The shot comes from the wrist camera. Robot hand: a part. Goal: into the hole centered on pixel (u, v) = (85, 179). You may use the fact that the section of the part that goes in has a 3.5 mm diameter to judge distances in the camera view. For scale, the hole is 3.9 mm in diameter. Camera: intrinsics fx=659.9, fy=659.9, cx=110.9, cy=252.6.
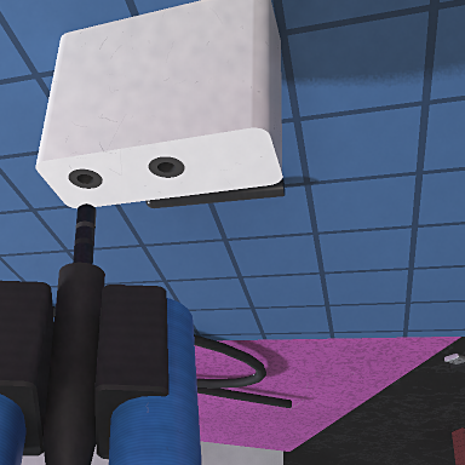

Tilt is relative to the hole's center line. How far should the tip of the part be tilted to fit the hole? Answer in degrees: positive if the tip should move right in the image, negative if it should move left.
+3°
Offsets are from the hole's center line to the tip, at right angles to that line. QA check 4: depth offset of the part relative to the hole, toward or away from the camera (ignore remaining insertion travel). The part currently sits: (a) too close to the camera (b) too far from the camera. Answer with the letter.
a
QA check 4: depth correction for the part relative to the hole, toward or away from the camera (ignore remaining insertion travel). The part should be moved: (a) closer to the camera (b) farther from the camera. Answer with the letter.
b
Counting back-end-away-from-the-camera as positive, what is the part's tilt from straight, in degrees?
-4 degrees
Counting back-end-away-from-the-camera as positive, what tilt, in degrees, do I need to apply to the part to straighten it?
4 degrees
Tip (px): (87, 207)
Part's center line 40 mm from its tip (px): (70, 422)
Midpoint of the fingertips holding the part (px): (78, 321)
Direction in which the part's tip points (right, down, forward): [0.04, -0.86, 0.51]
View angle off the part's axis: 55 degrees
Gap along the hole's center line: 19.2 mm
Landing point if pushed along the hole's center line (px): (99, 124)
